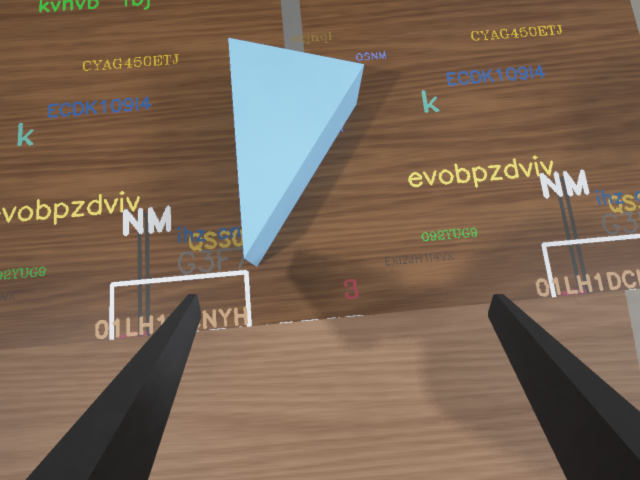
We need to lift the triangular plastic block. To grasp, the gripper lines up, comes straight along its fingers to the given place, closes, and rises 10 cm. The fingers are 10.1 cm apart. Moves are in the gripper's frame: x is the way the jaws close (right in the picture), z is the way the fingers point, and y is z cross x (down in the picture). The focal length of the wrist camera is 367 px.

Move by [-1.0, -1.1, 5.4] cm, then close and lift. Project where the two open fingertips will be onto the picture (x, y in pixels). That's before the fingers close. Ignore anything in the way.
[206, 210] and [427, 210]

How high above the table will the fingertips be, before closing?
0.9 cm

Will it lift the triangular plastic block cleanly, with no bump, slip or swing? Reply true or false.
true

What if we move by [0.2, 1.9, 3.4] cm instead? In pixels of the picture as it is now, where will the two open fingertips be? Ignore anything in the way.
[231, 288] and [454, 288]

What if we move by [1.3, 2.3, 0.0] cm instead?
[244, 351] and [511, 350]
